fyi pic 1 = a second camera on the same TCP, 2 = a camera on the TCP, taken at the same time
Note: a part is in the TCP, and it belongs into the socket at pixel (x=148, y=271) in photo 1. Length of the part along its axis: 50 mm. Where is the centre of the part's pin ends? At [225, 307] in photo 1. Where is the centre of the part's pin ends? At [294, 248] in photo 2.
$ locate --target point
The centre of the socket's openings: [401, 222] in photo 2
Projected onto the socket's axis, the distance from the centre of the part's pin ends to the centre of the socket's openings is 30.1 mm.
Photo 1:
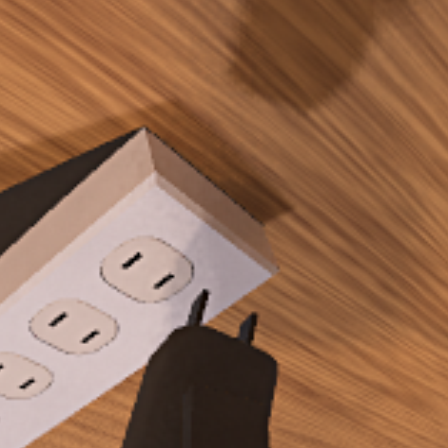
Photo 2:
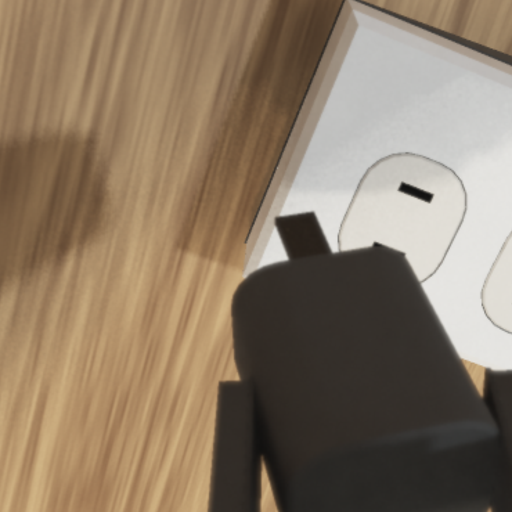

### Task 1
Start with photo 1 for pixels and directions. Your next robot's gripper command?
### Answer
Swing the part's tail end 24° to the right, pivoting on its tip. Twist it 25° clockwise, as seen from its tail end. Shift the part 17 mm to the left and 13 mm further from the camera. Then slide it straight in.
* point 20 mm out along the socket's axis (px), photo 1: [159, 326]
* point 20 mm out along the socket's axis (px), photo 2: [414, 259]
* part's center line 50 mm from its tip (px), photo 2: [395, 499]
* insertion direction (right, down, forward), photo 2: [0.02, -0.38, 0.92]
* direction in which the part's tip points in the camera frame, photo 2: [-0.23, -0.64, 0.73]
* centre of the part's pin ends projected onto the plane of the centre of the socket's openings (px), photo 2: [293, 193]
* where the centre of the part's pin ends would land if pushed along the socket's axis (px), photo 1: [200, 222]
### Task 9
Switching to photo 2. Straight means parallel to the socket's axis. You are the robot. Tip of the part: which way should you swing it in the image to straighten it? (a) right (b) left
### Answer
a
